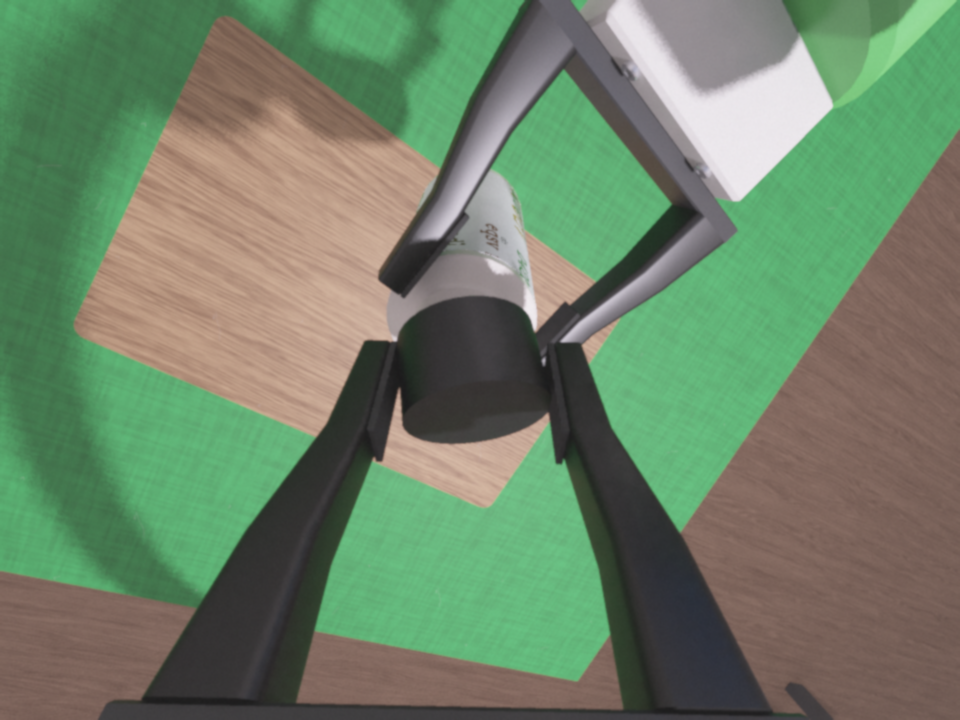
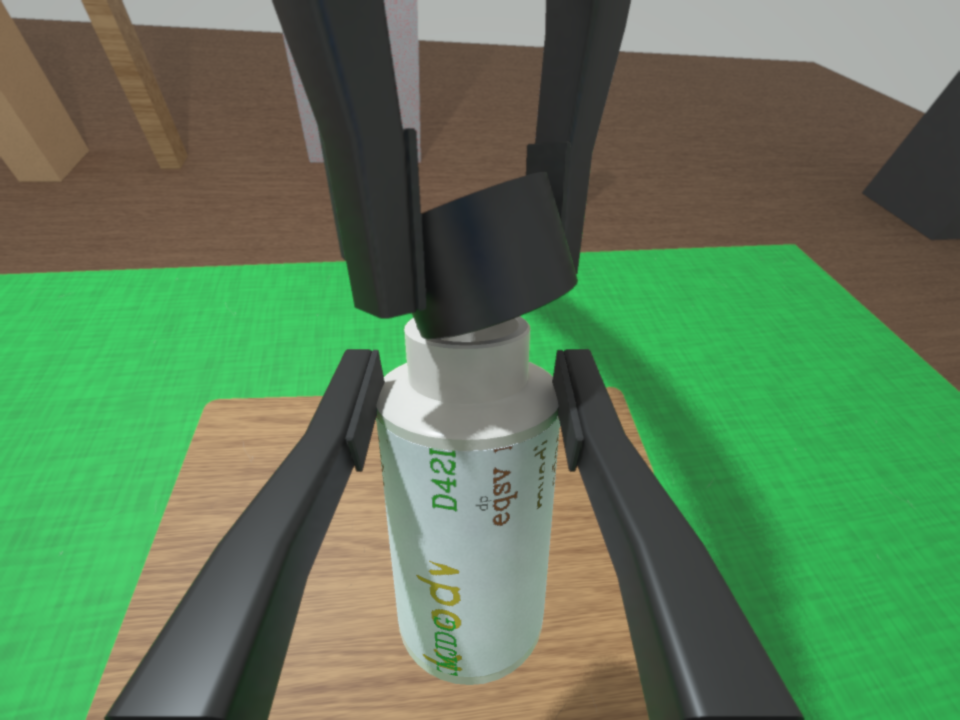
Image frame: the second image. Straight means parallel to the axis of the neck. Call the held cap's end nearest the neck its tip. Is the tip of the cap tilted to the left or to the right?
The tip is tilted to the right.
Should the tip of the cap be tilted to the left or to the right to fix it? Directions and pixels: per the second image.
The tip should be tilted to the left.
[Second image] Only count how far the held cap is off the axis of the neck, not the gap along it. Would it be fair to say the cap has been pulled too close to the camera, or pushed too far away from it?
pulled
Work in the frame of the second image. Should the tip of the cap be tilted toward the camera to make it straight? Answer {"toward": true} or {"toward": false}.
{"toward": false}
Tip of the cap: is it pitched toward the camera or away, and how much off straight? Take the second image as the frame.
Toward, 7.2°
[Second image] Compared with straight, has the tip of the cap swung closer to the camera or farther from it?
closer
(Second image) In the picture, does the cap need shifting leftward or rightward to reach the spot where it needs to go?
It needs shifting leftward.
